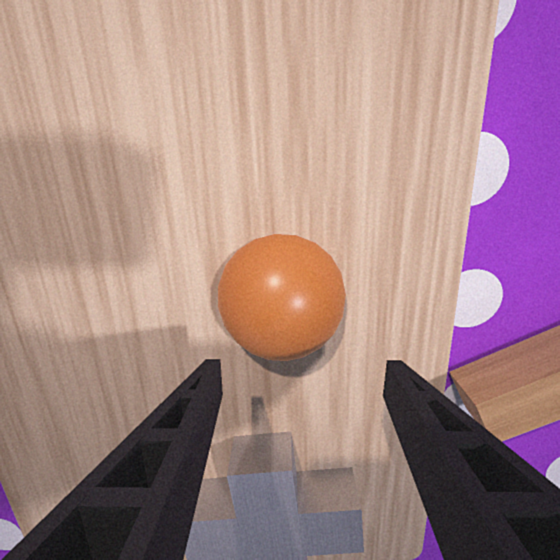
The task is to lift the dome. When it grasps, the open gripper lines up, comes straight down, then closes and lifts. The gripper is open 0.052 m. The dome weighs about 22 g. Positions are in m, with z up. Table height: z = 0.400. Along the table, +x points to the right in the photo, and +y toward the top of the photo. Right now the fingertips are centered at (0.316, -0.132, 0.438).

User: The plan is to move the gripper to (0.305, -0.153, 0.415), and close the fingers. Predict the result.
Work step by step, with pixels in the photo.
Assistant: Open fingertips: (209, 386) and (336, 387)
Their height above the table: 0.015 m
Way in: clear.
Between the pads: nothing. They close 0.006 m to the side of it.
Answer: The fingers miss it, and close on air.

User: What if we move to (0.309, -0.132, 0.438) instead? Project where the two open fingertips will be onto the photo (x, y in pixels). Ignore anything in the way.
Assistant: (201, 377) and (364, 378)

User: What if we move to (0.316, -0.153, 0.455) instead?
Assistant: (215, 472) and (393, 474)

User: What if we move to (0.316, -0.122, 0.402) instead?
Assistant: (236, 303) and (362, 303)
